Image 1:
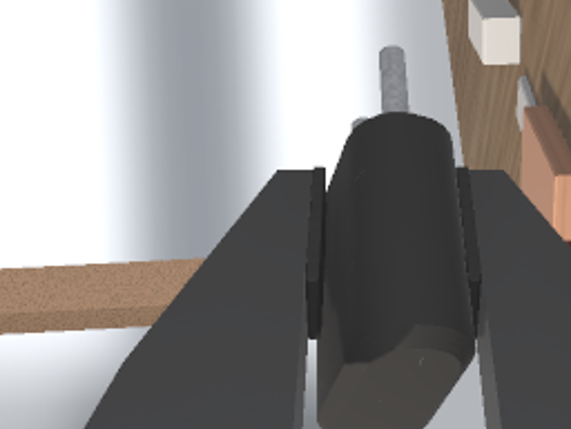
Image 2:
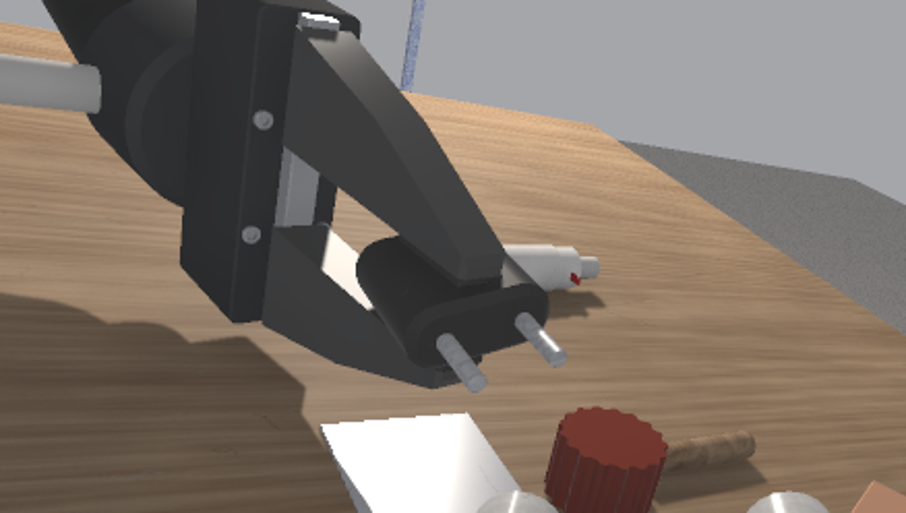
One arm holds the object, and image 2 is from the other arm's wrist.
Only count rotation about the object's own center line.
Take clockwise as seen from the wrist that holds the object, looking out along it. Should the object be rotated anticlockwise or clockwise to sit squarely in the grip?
Anticlockwise

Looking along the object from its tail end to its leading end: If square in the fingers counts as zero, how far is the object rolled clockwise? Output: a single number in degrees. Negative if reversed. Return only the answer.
+15.1

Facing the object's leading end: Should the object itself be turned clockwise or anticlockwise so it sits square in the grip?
Clockwise

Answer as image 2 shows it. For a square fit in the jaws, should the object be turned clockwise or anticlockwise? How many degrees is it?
Clockwise, 15.1°
